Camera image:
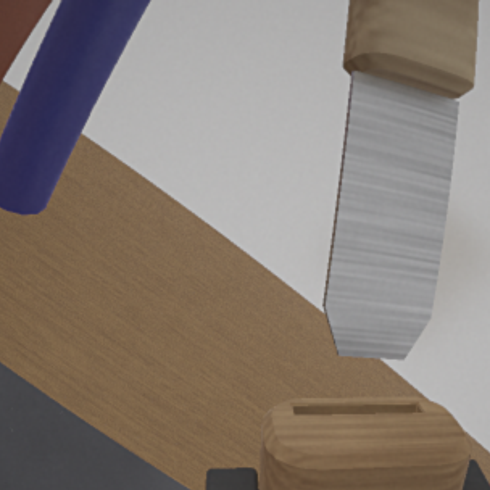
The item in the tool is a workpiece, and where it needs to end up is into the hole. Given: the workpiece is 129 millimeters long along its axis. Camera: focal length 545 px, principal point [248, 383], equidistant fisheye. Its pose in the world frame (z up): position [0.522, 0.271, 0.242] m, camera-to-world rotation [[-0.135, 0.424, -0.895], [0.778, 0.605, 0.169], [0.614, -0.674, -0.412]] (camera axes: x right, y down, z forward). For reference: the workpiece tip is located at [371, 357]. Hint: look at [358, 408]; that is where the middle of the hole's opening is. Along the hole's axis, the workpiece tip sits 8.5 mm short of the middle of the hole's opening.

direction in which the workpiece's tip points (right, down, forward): [-0.12, 0.96, 0.27]
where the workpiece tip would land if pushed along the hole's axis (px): [366, 401]
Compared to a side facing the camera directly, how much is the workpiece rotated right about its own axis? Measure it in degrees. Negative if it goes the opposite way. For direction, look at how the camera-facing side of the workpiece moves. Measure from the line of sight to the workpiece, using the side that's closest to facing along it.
28
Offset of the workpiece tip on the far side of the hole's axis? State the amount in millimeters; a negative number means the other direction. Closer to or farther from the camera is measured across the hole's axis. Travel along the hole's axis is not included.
2.9
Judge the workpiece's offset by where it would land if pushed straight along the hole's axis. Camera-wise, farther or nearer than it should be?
Farther
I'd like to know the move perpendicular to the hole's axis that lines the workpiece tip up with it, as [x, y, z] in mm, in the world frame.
[2.7, -1.2, -1.0]
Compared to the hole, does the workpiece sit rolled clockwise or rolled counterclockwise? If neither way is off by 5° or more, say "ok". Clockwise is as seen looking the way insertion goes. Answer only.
counterclockwise
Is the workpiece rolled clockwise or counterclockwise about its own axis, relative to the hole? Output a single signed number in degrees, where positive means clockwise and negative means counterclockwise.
-10
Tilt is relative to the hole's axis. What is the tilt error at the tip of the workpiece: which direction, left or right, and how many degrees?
Left, 3°
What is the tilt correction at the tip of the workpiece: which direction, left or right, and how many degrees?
Right, 3°
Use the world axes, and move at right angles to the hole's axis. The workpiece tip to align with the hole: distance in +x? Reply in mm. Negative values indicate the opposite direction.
2.7
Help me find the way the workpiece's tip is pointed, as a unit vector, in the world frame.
[0.18, 0.53, -0.83]
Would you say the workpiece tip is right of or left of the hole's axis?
right
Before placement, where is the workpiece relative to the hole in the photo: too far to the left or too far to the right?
It's too far to the right.
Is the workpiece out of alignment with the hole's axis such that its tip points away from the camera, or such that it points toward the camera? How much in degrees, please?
11° toward
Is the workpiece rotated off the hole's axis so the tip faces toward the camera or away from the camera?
toward
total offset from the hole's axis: 3.2 mm
